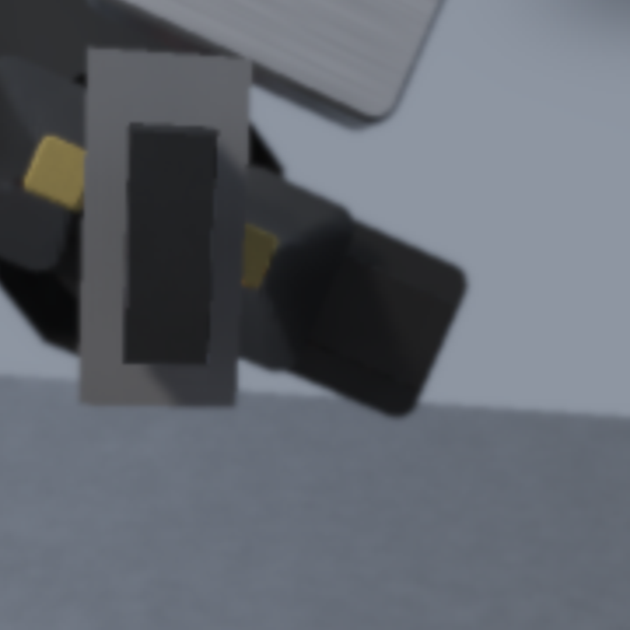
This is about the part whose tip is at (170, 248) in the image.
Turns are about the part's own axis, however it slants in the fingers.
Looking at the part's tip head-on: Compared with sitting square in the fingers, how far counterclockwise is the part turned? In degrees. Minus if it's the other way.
21.4

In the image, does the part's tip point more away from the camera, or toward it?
toward
